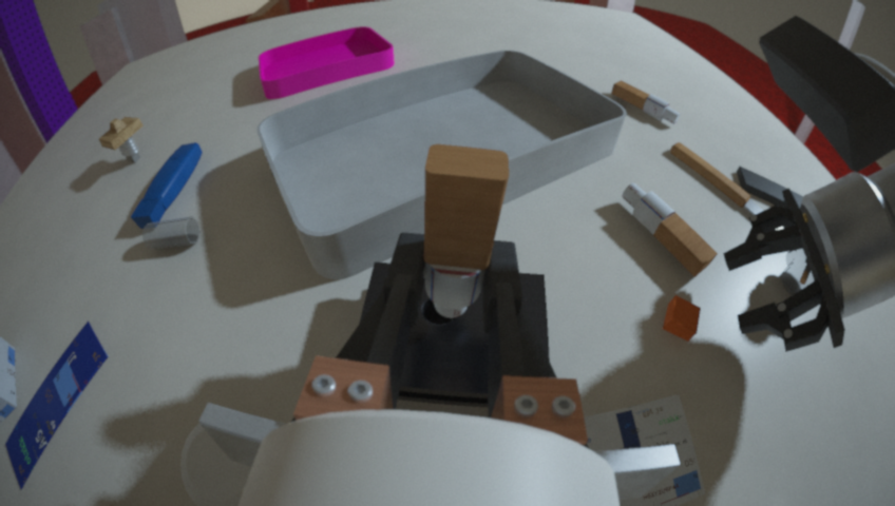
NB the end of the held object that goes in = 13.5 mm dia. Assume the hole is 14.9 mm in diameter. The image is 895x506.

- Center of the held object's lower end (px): (450, 303)
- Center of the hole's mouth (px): (439, 309)
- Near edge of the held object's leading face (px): (450, 317)
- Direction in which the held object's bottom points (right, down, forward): [-0.05, 0.61, 0.79]
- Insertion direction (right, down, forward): [-0.01, 0.63, 0.78]
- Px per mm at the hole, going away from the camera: 1.9
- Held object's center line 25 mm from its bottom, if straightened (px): (451, 267)
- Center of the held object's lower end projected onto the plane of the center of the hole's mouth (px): (450, 316)

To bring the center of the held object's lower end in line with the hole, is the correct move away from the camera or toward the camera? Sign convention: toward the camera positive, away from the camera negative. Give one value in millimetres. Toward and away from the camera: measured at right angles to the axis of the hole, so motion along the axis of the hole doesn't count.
-3.5

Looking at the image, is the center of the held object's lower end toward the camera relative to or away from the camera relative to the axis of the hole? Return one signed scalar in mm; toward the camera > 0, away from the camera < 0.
+3.5

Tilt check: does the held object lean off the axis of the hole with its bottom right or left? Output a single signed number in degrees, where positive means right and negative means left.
-3

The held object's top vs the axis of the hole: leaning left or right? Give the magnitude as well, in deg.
3° right

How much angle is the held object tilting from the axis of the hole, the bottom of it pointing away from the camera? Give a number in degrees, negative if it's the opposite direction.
+1
